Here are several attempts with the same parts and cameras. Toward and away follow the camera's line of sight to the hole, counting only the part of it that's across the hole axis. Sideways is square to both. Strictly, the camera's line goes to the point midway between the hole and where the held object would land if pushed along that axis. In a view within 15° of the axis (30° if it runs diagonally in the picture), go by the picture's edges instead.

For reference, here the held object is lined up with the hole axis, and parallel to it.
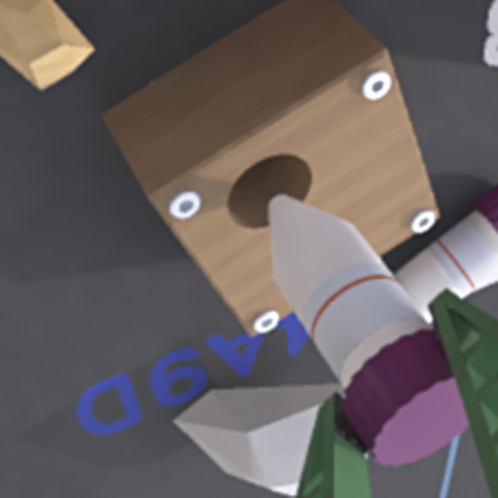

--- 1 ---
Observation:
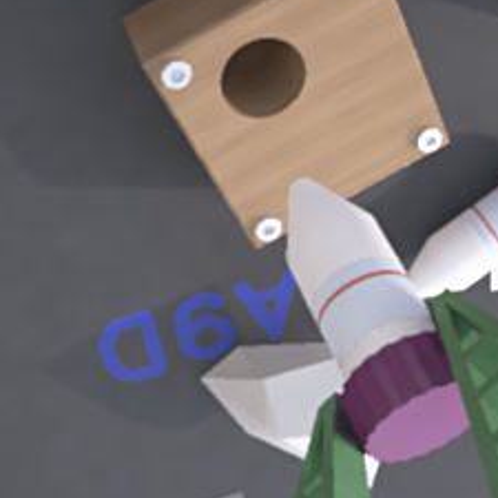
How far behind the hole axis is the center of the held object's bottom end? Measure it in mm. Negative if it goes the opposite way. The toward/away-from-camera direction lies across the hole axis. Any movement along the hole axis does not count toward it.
12.3

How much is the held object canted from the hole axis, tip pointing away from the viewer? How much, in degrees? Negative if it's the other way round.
-13

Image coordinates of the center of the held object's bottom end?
[300, 186]

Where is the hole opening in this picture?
[263, 78]

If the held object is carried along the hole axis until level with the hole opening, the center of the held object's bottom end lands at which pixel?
[265, 131]

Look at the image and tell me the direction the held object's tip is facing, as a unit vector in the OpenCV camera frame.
[-0.37, -0.77, 0.52]

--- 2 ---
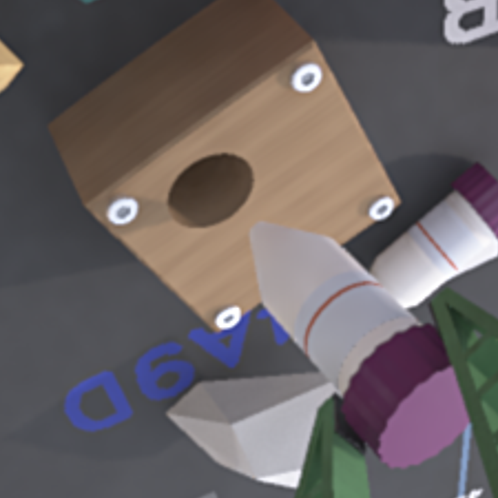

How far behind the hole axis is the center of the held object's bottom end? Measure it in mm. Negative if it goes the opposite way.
8.1

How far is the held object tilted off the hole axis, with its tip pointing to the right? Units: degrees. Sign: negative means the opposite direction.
-7

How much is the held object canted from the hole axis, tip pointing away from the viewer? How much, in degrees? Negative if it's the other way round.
3

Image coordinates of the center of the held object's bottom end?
[259, 231]

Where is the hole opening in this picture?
[211, 191]

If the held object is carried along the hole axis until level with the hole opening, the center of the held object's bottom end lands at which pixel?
[240, 203]

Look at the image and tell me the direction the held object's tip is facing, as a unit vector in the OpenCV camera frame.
[-0.53, -0.61, 0.60]

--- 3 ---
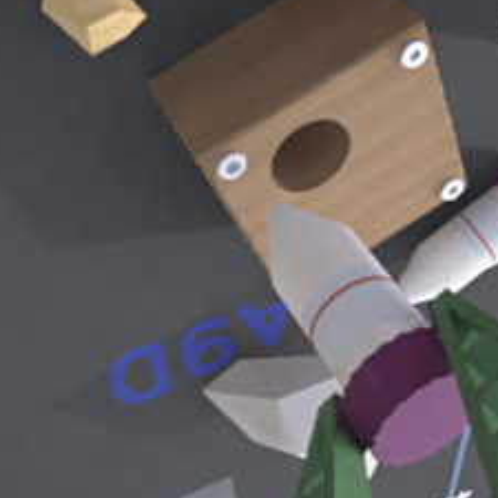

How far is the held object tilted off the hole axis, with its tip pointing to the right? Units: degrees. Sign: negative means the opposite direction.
-1

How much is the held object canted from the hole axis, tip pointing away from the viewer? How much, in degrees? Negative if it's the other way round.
2

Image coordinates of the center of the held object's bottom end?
[277, 211]

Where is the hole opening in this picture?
[311, 156]

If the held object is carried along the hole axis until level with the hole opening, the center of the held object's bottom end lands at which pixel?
[256, 182]

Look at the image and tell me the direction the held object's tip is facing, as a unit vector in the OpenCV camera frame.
[-0.46, -0.68, 0.57]

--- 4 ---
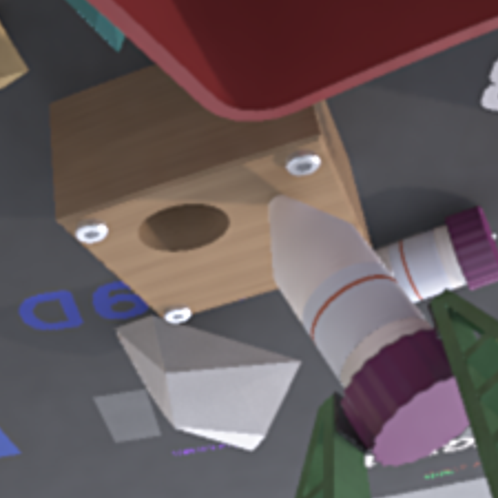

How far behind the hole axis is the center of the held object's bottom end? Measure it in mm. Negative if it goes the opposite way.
-4.9

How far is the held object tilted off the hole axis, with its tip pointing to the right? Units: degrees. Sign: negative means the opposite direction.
-17

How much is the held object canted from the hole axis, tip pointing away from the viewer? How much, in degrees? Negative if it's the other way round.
14

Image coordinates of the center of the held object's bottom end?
[278, 204]

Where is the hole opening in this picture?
[184, 228]

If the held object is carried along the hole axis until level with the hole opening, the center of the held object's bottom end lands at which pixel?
[277, 199]

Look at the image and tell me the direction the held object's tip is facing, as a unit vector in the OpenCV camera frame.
[-0.45, -0.71, 0.54]

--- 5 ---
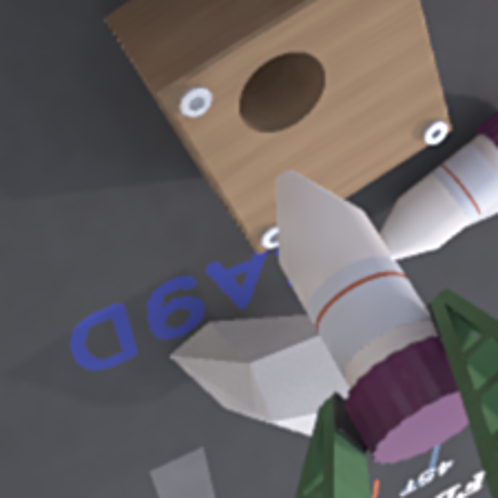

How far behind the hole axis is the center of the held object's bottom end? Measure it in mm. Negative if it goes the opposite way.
9.4

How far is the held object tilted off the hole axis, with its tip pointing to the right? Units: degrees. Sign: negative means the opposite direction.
5

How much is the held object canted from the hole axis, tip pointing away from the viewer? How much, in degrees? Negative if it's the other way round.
-4

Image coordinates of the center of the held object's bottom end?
[285, 178]

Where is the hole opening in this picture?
[282, 93]

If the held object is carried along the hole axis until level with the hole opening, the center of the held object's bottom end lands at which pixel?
[262, 148]

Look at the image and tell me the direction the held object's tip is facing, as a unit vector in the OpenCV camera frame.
[-0.43, -0.79, 0.43]

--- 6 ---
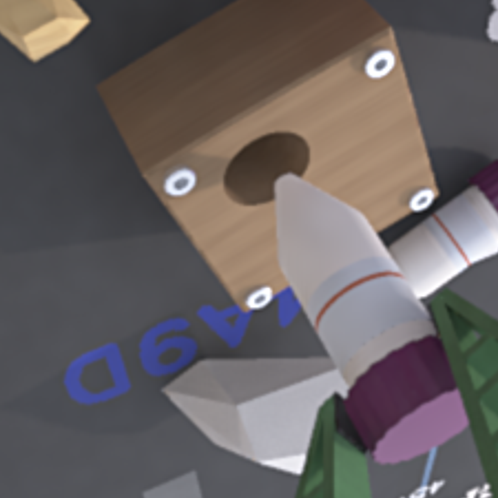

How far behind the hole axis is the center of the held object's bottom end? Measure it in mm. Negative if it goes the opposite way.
0.9

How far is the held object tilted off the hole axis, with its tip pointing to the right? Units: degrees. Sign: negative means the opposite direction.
2

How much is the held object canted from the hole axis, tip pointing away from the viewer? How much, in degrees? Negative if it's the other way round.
-3

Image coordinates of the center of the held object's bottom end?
[285, 182]

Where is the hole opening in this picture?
[267, 169]

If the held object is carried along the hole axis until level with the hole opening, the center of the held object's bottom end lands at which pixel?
[275, 167]

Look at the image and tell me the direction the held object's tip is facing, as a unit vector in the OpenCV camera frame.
[-0.43, -0.78, 0.45]
